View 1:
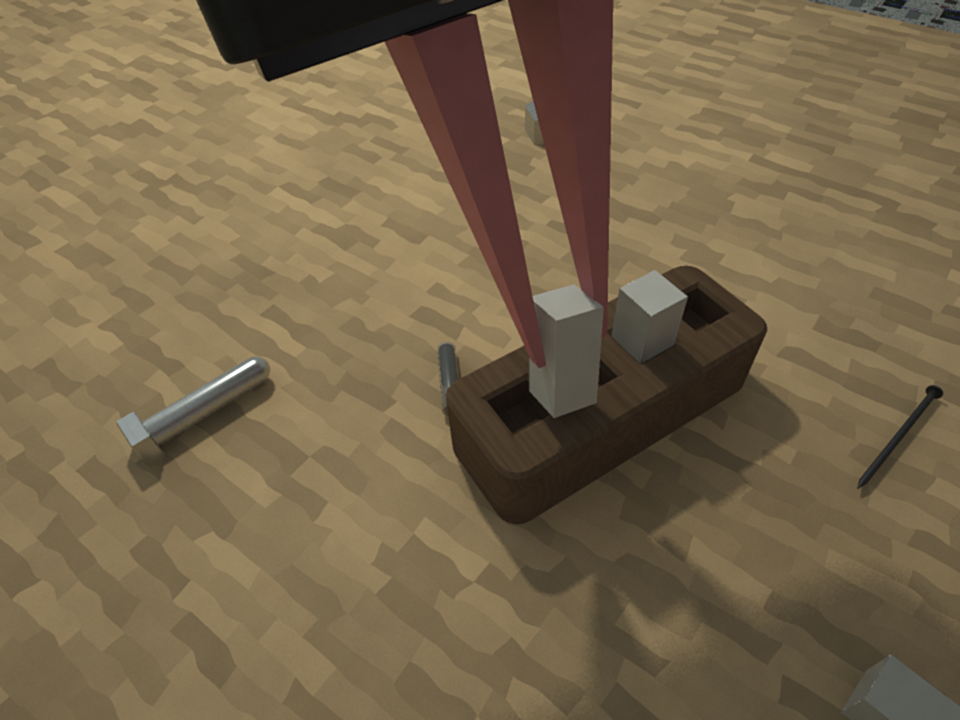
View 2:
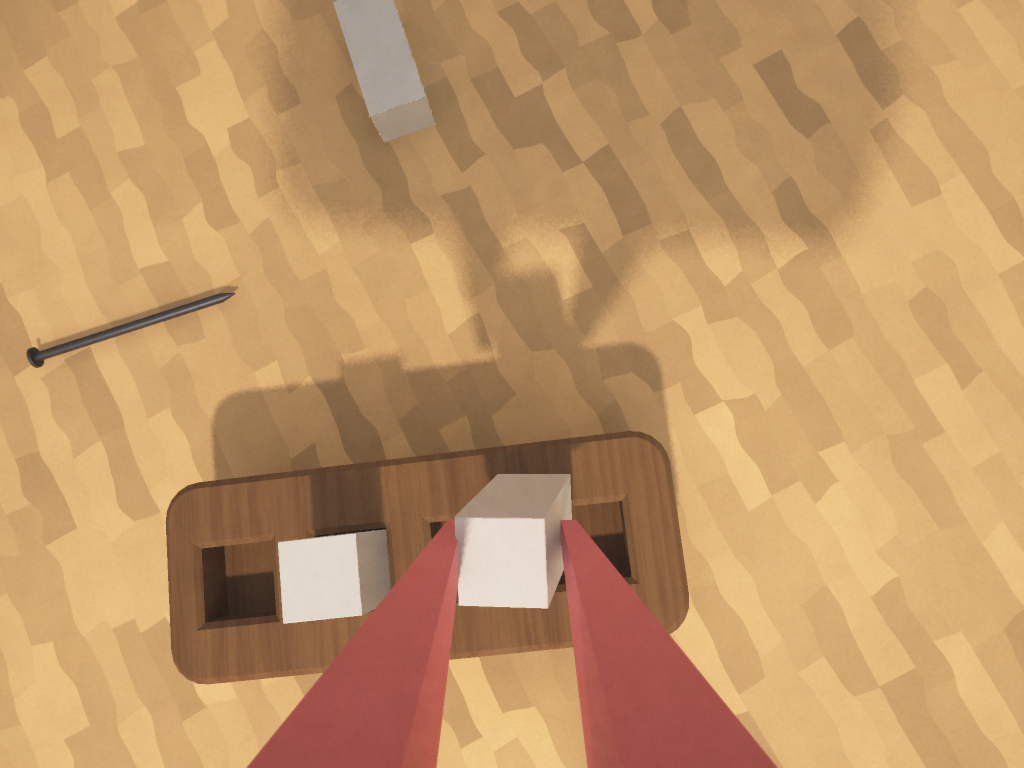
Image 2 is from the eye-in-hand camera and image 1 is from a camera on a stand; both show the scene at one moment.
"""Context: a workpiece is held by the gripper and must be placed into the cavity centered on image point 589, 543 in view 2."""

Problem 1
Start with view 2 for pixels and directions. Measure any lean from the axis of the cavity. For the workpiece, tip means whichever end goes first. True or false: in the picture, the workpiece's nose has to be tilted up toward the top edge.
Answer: False
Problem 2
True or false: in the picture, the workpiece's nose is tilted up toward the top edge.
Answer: True
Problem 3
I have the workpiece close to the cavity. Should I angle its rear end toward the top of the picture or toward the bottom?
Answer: Top
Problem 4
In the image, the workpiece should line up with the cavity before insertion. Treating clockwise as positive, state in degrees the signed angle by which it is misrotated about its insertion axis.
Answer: +6°
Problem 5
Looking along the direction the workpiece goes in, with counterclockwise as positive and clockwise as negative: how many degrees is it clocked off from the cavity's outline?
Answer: -6°
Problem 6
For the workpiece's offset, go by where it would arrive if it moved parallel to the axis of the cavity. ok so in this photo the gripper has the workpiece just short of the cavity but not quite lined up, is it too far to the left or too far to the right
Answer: too far to the left
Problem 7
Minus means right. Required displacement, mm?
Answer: -13 mm
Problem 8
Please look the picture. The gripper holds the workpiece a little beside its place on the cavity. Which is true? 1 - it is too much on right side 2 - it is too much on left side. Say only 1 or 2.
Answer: 2
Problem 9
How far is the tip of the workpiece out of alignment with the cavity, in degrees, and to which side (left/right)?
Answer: 6 degrees, right
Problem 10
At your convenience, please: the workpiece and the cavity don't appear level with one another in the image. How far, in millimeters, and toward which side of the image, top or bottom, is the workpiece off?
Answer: Toward the top, 8 mm
